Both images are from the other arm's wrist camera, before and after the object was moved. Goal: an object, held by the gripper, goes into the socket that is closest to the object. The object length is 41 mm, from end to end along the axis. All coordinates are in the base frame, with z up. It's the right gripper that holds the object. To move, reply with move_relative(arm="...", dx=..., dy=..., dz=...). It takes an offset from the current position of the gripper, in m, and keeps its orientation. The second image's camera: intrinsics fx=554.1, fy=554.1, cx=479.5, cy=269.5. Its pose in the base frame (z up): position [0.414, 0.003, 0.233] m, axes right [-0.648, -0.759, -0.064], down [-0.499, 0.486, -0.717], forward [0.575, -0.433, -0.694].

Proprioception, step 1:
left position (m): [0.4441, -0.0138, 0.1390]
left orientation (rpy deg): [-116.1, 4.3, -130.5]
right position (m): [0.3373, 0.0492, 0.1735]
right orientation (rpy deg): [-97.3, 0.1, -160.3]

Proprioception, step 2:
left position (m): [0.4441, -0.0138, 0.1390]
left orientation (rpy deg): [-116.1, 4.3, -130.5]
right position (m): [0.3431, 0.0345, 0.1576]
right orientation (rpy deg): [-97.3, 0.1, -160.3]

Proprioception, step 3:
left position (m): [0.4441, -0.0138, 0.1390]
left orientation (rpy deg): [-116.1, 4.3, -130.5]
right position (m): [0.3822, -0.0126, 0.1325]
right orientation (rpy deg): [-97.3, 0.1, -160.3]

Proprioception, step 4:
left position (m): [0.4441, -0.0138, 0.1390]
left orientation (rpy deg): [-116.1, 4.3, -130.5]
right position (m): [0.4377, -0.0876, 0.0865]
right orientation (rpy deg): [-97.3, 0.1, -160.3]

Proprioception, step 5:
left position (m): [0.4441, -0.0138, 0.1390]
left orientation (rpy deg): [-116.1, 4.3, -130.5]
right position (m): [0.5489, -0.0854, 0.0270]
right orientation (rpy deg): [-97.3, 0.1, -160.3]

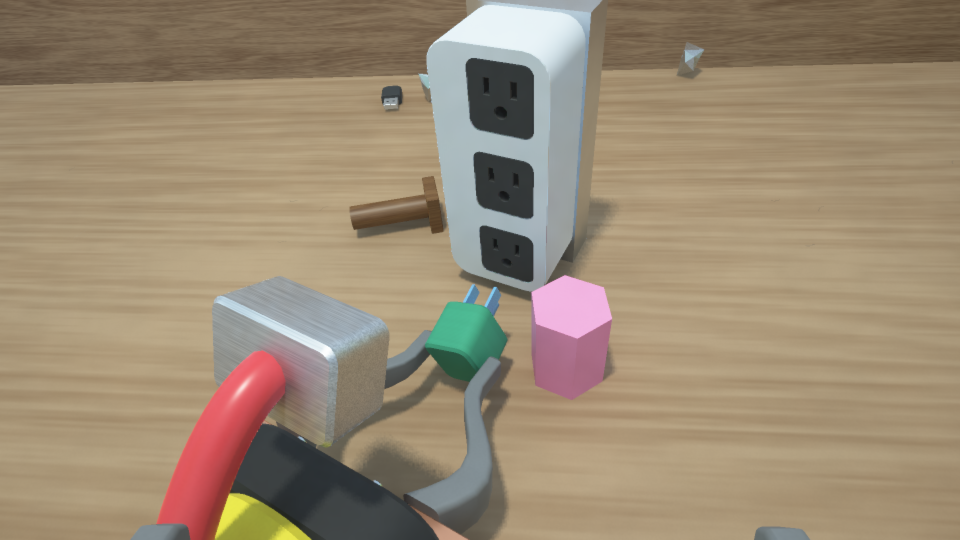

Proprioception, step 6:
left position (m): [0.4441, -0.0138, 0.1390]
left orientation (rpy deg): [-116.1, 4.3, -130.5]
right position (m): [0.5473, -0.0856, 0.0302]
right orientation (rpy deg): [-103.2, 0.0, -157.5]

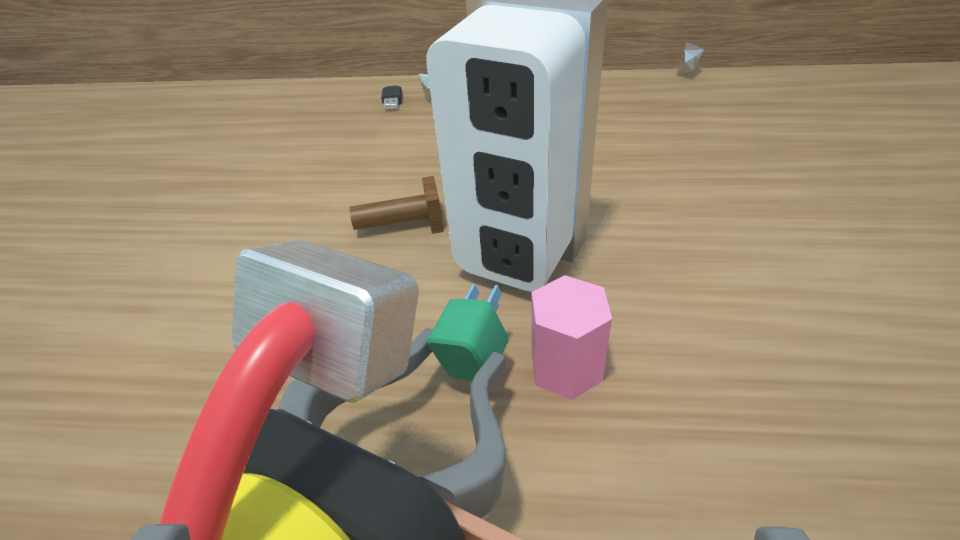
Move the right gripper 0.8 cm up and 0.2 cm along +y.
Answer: move_relative(arm="right", dx=0.0000, dy=0.0020, dz=0.0080)
